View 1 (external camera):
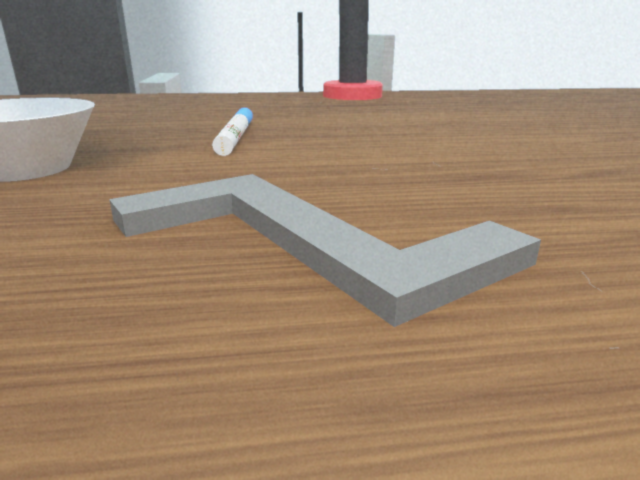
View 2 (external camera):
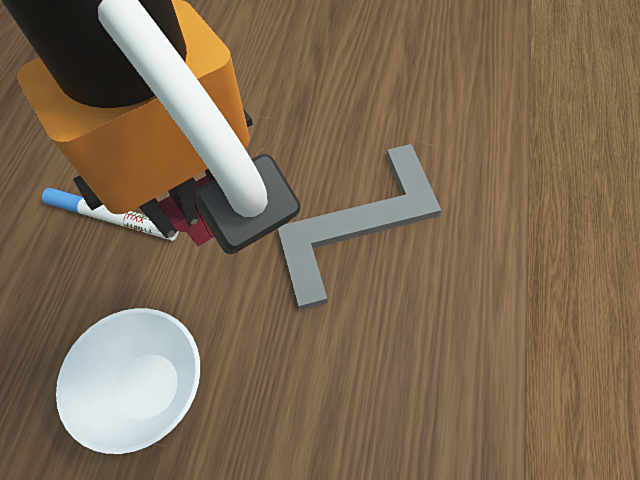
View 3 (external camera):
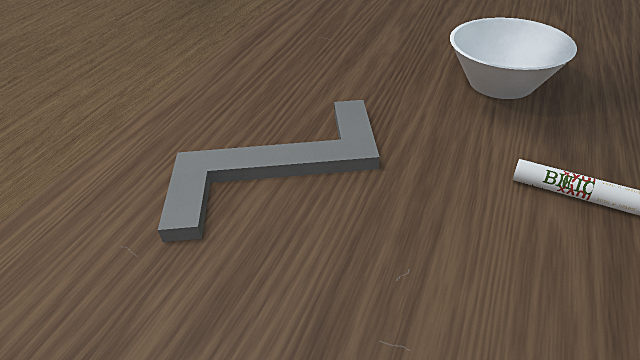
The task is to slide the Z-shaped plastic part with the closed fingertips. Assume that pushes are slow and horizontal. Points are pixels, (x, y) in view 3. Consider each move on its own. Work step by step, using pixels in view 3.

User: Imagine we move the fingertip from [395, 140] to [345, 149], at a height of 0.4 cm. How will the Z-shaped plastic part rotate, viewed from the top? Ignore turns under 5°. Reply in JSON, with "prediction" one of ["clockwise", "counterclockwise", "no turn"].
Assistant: Center of mass: [277, 160]
The line of the push goes through the center of mass.
That leaves almost no lever to turn it.
Answer: {"prediction": "no turn"}

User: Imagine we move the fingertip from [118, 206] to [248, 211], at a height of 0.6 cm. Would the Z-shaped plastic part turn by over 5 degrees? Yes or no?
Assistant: Center of mass: [277, 160]
Looking along the push, its line passes 5.5 cm right of the center of mass.
Pushing on the right turns it counterclockwise.
Answer: Yes

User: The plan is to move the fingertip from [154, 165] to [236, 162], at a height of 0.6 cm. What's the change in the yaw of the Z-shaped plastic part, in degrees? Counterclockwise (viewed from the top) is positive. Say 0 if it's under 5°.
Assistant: Center of mass: [277, 160]
The line of the push goes through the center of mass.
That leaves almost no lever to turn it.
Answer: 0

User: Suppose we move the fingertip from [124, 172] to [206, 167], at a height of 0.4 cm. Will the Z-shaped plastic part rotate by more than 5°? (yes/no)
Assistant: Center of mass: [277, 160]
Looking along the push, its line passes 0.1 cm right of the center of mass.
That leaves almost no lever to turn it.
Answer: no
